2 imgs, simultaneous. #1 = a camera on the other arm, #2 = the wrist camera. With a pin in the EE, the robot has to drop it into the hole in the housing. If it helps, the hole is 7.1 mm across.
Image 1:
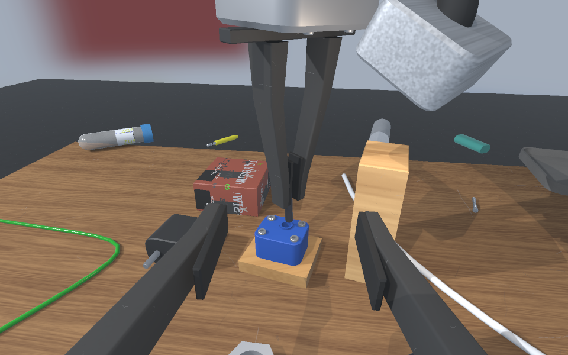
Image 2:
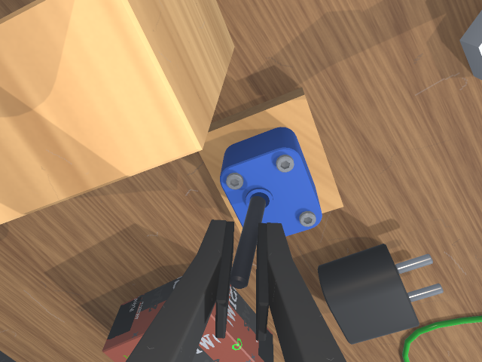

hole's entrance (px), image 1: x=286, y=224
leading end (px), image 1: x=289, y=221
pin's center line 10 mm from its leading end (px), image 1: x=288, y=208
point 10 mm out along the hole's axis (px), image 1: x=286, y=213
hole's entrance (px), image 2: x=259, y=200
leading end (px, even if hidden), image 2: x=258, y=200
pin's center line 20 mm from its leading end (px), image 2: x=247, y=244
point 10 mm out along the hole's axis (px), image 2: x=259, y=217
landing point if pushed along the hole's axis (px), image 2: x=258, y=195
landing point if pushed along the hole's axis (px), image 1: x=289, y=225
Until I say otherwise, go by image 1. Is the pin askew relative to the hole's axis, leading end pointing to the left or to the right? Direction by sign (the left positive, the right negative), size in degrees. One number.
-2
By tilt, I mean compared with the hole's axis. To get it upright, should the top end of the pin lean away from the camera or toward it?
toward
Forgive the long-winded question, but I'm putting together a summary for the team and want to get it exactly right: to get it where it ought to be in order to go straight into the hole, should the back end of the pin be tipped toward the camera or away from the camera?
Toward
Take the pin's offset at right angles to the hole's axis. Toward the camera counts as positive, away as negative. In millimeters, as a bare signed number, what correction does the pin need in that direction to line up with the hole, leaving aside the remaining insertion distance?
-1
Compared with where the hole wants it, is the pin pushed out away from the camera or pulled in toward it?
Pulled in
